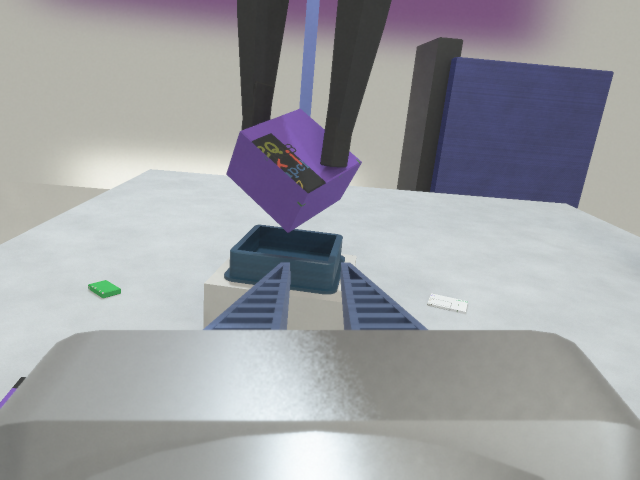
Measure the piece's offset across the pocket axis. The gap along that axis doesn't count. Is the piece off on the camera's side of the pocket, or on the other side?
the camera's side
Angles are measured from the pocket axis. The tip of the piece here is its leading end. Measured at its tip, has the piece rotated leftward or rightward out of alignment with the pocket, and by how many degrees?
Leftward, 16°
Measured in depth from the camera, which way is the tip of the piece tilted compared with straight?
Away from the camera
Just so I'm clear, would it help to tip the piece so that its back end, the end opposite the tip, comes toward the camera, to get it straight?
No
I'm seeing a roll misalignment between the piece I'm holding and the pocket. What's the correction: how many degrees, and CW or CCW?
25° CCW
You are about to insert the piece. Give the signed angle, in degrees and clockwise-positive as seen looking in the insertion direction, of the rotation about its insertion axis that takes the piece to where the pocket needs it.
-25°
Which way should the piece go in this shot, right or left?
It should go right.
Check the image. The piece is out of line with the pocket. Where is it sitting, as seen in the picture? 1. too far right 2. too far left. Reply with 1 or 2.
2
